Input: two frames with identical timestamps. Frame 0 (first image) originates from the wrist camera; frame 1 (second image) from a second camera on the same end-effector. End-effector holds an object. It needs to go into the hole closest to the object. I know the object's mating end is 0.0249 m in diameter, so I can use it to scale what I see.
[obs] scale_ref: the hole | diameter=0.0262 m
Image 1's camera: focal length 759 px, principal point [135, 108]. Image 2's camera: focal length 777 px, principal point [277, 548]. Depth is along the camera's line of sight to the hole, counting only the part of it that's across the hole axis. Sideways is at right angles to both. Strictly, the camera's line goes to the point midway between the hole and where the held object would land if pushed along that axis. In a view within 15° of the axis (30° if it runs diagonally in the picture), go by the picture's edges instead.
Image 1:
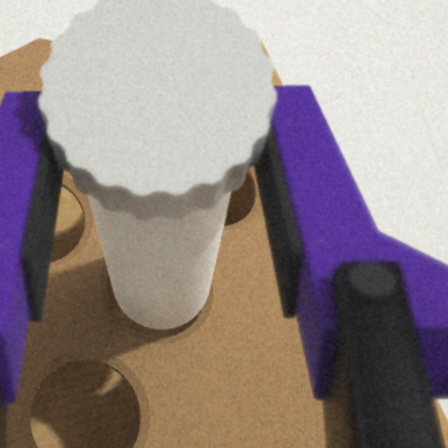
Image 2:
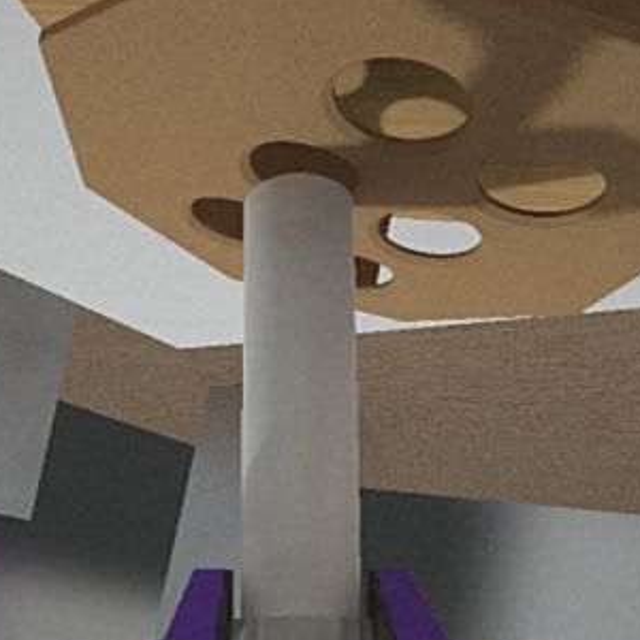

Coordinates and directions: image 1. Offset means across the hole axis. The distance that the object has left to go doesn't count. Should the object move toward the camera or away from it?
away
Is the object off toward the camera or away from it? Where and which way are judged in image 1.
toward
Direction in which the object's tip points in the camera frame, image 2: [0.00, -0.99, 0.17]
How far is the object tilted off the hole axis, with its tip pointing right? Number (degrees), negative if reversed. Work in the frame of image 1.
7
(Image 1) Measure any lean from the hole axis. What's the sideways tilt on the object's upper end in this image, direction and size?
Left, 7°
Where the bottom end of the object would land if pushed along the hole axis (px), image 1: [156, 289]
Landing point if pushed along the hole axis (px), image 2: [304, 177]
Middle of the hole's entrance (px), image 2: [303, 179]
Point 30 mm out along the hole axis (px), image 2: [275, 306]
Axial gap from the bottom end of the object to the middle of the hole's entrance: 6.3 mm
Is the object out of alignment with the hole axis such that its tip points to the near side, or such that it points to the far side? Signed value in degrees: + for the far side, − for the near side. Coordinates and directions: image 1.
13
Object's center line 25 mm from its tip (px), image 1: [160, 252]
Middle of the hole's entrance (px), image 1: [157, 286]
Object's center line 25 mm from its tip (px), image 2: [299, 306]
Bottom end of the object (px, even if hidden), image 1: [161, 280]
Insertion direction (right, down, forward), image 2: [0.21, -0.98, 0.03]
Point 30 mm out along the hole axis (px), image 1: [183, 237]
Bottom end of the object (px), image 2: [298, 204]
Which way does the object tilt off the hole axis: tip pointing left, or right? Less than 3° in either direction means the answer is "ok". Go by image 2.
Left
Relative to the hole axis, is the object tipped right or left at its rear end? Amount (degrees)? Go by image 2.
Right, 11°
